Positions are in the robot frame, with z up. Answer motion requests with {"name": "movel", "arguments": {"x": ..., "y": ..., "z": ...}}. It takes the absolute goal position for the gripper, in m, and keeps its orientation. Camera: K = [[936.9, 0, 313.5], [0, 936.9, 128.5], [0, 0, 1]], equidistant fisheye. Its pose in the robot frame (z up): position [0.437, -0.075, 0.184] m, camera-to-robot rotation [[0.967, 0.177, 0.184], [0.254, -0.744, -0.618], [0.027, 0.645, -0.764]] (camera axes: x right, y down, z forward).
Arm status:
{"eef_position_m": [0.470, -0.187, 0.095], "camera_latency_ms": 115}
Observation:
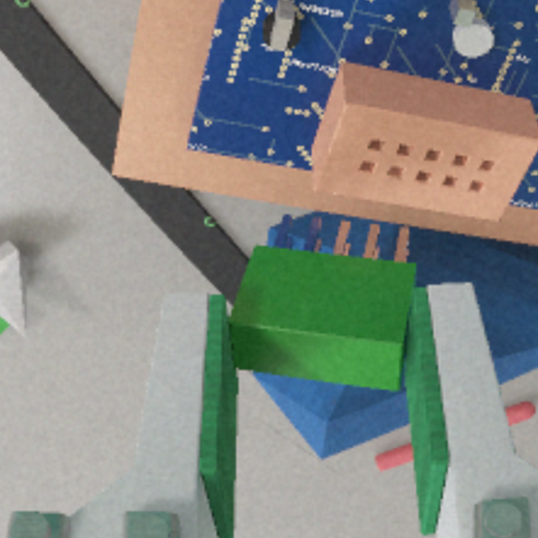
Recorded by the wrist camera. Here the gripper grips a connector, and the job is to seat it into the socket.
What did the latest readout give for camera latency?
115 ms
